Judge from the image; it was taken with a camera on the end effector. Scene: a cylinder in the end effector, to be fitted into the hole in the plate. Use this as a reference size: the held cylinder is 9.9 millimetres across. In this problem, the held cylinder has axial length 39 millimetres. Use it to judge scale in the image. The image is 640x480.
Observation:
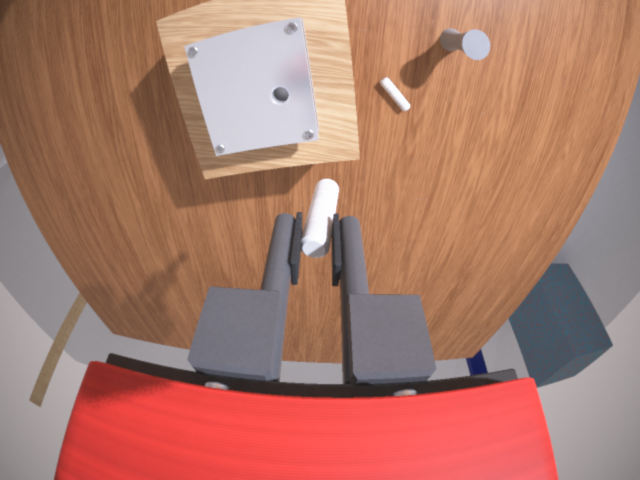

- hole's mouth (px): (280, 95)
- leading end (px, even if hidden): (327, 187)
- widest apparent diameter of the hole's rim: 17 px
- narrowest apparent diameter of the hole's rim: 16 px
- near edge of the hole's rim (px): (281, 87)
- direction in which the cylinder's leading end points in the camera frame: [0.13, -0.65, 0.75]
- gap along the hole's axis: 77.0 mm
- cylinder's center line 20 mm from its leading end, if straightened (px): (327, 215)
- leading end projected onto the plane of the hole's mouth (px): (326, 127)
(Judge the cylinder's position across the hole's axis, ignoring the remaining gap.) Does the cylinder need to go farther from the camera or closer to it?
Closer to the camera, by 14.7 mm.
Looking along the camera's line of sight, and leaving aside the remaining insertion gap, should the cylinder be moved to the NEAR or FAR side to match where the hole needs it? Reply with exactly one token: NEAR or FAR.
NEAR
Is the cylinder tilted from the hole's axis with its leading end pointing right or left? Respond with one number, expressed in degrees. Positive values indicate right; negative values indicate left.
6.4
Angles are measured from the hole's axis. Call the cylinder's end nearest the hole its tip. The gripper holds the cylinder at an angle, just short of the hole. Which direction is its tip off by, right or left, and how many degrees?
Right, 6.4 degrees
